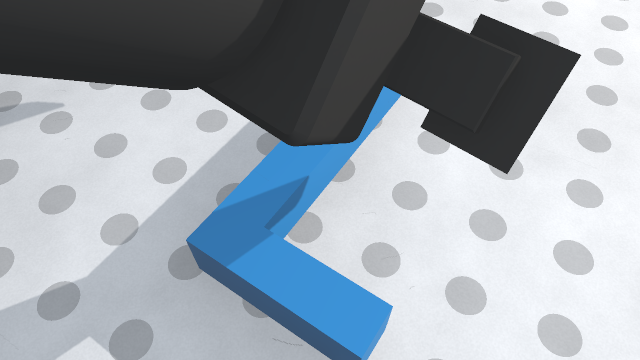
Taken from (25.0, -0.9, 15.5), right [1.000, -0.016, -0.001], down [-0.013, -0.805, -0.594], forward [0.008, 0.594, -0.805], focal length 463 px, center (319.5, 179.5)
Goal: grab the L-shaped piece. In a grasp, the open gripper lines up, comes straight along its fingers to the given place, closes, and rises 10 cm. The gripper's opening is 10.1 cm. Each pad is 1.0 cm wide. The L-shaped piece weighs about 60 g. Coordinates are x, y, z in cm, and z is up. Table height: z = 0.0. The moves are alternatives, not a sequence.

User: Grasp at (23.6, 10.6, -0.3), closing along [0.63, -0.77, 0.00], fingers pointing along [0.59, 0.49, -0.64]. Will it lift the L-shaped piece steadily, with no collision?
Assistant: No.

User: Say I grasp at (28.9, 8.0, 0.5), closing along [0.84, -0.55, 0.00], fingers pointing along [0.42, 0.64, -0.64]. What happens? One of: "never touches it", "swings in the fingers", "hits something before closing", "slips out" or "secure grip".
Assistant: hits something before closing

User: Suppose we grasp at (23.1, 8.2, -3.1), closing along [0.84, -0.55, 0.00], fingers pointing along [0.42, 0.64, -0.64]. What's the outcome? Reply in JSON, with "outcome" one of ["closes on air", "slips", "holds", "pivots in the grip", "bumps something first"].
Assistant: {"outcome": "bumps something first"}

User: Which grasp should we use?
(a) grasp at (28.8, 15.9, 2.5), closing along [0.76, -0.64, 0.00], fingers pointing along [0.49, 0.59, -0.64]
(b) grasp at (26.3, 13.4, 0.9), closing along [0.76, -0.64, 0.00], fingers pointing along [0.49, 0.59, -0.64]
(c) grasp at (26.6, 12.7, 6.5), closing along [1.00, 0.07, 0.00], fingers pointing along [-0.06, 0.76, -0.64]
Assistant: (b)
